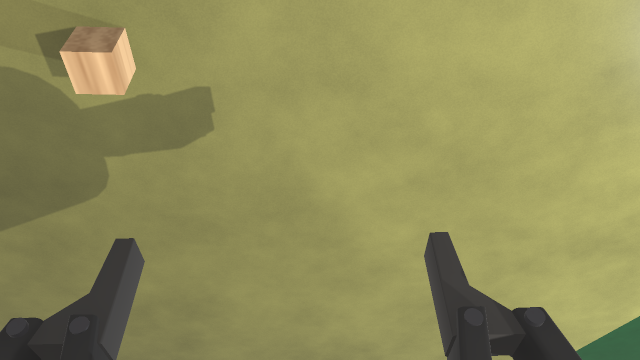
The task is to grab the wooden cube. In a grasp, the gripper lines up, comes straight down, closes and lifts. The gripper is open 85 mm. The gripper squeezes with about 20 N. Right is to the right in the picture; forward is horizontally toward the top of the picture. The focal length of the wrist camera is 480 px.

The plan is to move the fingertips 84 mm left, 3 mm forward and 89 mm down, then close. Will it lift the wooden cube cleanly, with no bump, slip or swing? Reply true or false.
false

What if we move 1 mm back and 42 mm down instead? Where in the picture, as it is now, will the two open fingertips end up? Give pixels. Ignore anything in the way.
(169, 155) and (405, 150)

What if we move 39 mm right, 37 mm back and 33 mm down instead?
(282, 236) and (493, 232)

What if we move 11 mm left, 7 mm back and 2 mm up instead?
(110, 269) and (389, 263)
